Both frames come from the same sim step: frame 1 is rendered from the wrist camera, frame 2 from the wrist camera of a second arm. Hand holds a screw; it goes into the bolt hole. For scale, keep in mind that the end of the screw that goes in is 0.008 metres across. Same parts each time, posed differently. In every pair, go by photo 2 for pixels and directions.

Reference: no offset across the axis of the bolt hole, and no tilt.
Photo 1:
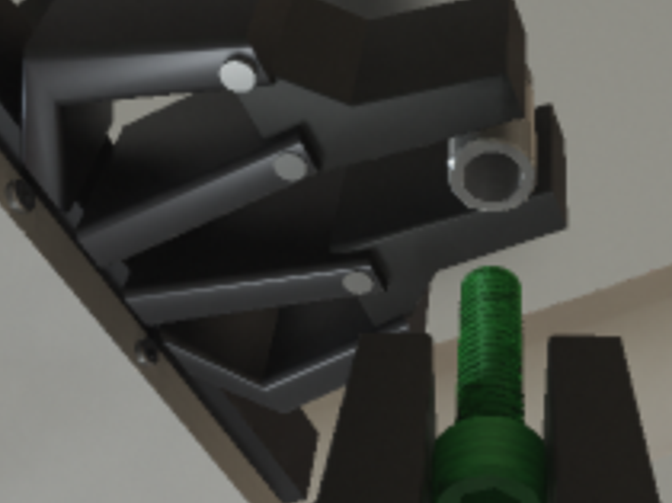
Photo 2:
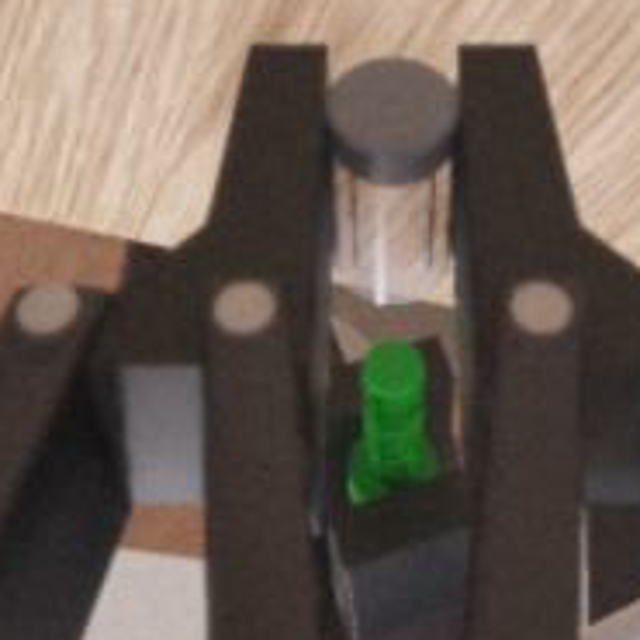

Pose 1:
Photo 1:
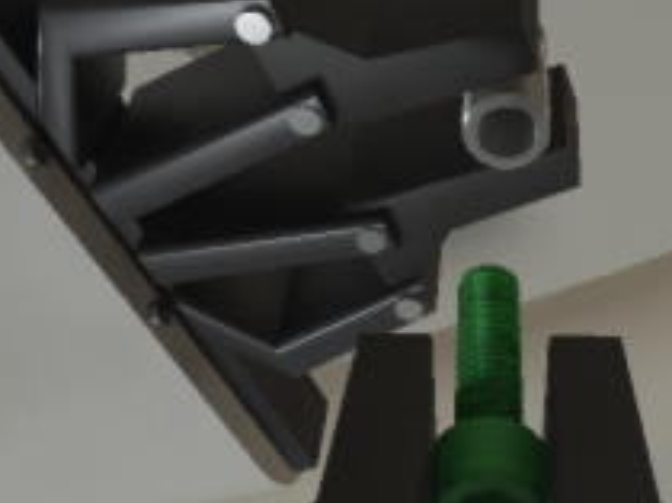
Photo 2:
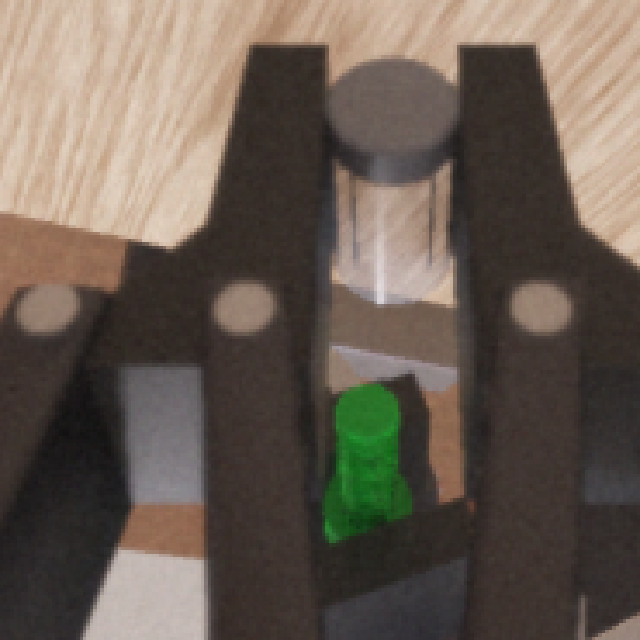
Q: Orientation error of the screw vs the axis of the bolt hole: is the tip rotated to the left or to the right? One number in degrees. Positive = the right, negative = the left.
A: 1
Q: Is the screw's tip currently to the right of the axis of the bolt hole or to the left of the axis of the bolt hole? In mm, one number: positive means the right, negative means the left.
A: -3.2
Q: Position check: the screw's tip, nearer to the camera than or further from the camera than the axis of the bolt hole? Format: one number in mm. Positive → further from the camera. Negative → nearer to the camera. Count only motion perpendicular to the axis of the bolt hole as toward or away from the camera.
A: -3.5

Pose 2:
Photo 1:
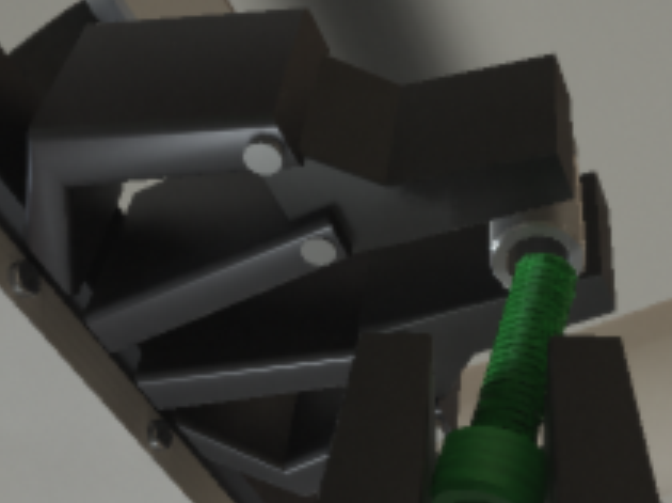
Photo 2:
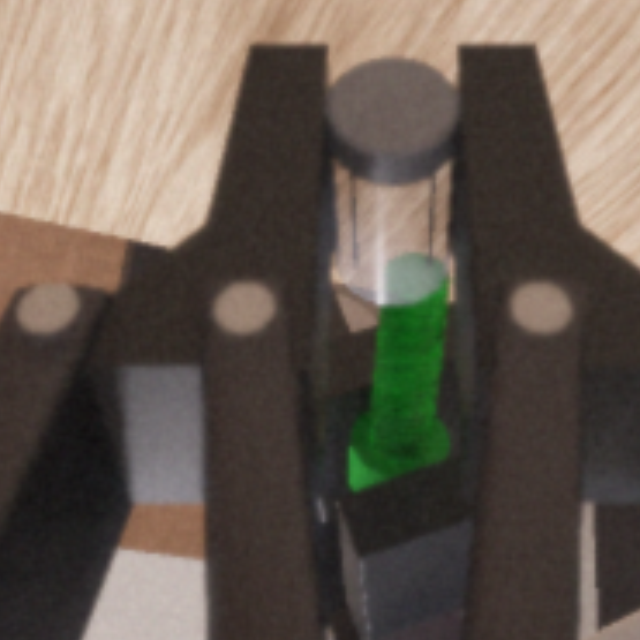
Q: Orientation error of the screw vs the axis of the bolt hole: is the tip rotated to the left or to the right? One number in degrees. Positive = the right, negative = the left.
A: 4
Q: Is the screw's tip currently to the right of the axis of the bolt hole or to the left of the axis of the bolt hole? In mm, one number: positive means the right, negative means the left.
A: 2.7
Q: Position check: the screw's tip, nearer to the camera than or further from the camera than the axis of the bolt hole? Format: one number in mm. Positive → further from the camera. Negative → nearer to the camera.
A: 2.0
